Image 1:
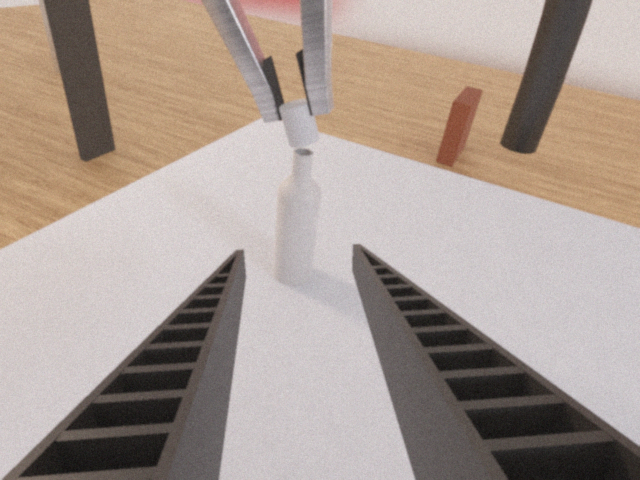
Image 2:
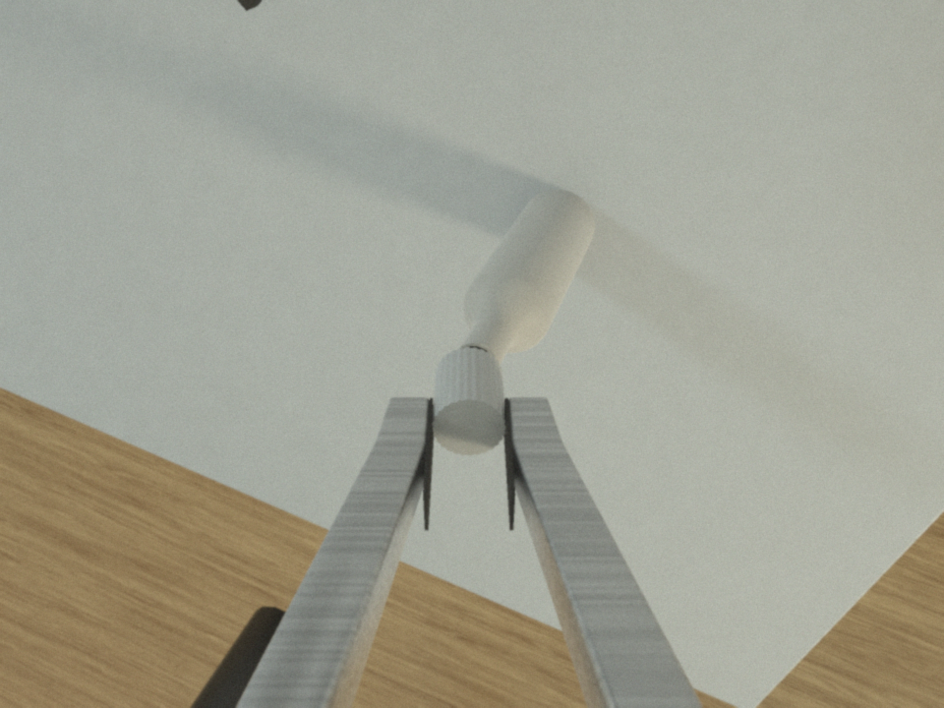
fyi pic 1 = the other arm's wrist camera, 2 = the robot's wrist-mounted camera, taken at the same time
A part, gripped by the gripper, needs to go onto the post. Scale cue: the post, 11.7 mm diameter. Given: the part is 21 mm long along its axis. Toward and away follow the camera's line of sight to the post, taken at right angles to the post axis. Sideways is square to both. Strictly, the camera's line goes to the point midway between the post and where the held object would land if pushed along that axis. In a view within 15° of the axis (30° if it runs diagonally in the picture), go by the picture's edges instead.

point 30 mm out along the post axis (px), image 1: x=308, y=98
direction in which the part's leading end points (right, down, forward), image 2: [0.00, -0.57, 0.82]
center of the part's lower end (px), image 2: x=468, y=374
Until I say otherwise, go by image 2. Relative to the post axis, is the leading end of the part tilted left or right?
left
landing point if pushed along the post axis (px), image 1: x=303, y=151
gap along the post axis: 6 mm
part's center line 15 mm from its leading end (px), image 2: x=468, y=411
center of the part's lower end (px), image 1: x=304, y=141
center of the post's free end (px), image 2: x=477, y=361
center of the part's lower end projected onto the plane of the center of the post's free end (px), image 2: x=476, y=361
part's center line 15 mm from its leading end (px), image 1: x=297, y=115
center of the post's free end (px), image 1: x=303, y=151
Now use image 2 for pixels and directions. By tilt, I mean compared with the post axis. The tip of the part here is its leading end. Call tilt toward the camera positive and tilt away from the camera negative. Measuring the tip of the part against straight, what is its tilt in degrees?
-9°
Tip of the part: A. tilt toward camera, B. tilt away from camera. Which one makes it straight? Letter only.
A
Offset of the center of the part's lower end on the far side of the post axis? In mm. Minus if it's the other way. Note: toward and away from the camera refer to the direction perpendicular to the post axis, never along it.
0
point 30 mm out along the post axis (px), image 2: x=434, y=432
